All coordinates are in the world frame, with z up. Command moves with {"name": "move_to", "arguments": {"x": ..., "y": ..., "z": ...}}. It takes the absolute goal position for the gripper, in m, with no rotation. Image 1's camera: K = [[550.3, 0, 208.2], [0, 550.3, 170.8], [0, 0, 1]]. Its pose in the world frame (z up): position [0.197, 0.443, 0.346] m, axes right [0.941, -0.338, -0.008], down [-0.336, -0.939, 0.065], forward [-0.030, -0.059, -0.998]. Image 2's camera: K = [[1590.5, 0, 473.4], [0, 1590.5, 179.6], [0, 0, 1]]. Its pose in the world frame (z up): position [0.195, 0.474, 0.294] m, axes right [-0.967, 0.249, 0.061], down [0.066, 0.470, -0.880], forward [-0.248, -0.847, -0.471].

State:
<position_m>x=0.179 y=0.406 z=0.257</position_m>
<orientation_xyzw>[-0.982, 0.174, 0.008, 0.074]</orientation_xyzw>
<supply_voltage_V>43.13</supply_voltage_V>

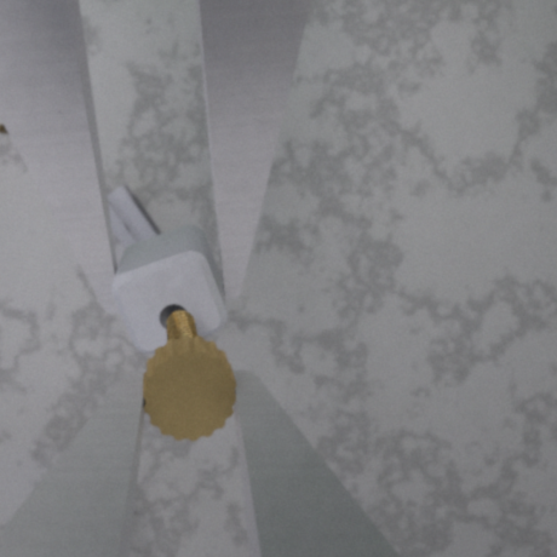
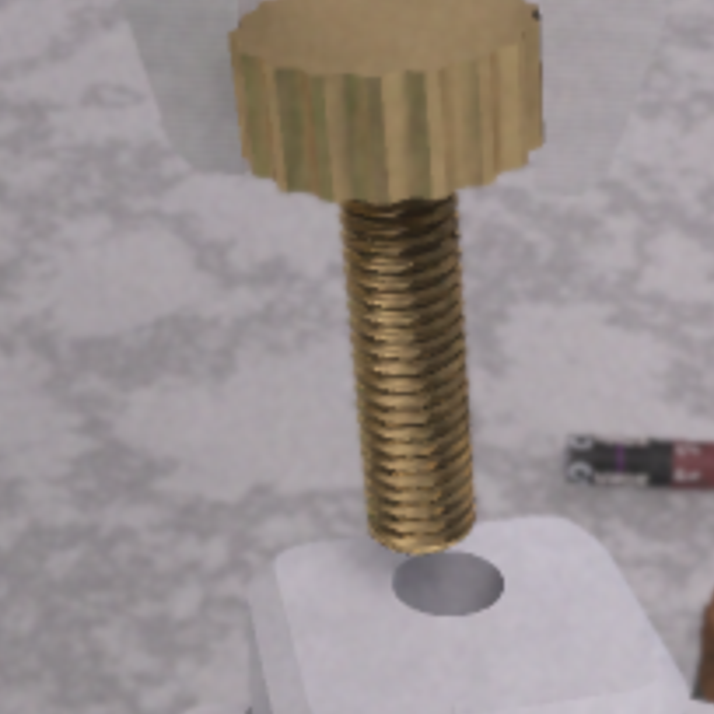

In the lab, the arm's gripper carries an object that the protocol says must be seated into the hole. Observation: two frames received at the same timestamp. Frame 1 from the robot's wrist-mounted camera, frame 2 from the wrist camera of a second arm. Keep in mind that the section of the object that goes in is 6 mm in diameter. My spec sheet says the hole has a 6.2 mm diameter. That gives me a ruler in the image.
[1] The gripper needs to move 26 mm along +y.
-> {"name": "move_to", "arguments": {"x": 0.179, "y": 0.432, "z": 0.257}}

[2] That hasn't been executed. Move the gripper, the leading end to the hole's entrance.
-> {"name": "move_to", "arguments": {"x": 0.177, "y": 0.406, "z": 0.253}}

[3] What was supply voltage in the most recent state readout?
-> 43.13 V
